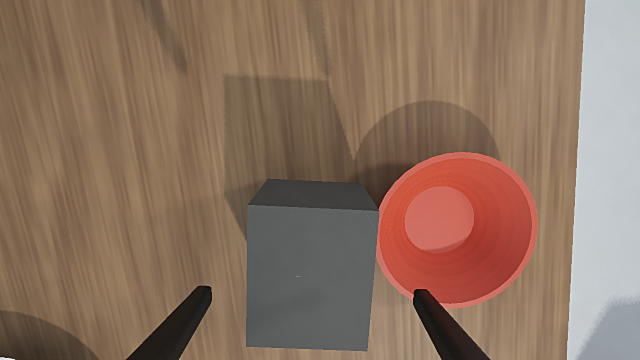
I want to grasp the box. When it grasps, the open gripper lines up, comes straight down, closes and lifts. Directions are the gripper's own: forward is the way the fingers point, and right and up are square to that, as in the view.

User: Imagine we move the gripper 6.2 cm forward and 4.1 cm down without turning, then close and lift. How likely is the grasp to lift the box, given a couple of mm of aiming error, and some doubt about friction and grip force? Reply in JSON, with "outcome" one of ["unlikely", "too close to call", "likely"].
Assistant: {"outcome": "likely"}

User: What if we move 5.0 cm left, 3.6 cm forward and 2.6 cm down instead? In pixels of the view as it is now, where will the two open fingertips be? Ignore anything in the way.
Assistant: (139, 302) and (294, 305)

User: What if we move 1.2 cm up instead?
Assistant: (210, 265) and (415, 268)

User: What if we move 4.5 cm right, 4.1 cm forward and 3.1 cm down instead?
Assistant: (322, 308) and (471, 310)

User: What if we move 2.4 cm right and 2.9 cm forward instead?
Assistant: (280, 262) and (445, 265)
